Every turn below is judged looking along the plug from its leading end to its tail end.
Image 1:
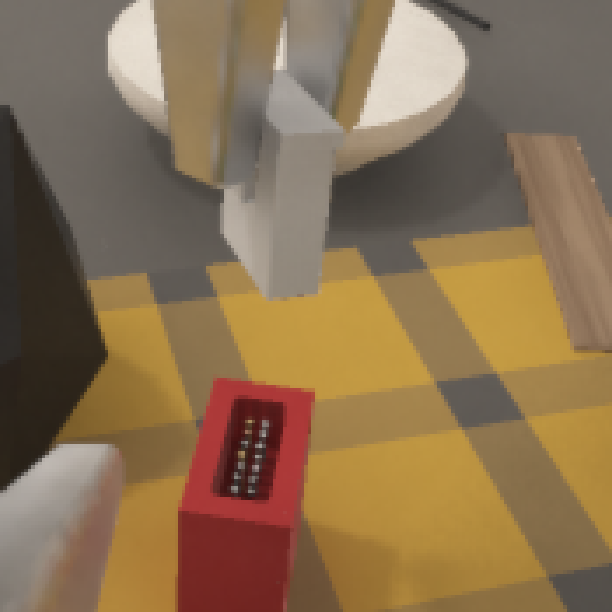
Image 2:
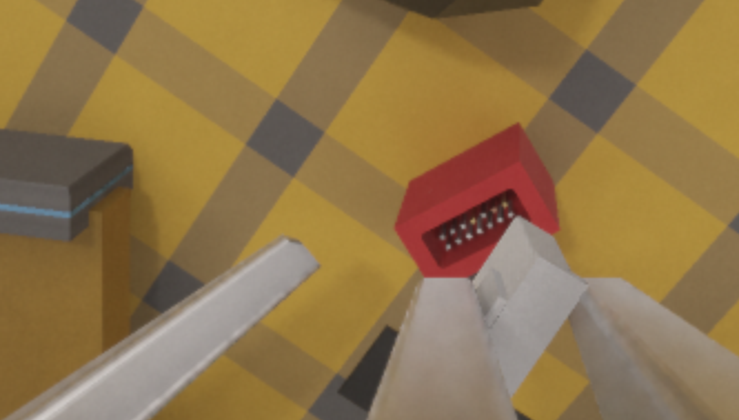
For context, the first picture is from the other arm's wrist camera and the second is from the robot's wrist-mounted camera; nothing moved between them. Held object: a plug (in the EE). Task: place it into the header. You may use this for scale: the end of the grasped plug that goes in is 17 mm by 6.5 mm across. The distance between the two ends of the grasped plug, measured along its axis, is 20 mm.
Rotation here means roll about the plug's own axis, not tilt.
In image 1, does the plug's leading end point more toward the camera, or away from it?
away
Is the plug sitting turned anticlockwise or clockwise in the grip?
anticlockwise
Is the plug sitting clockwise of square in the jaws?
no
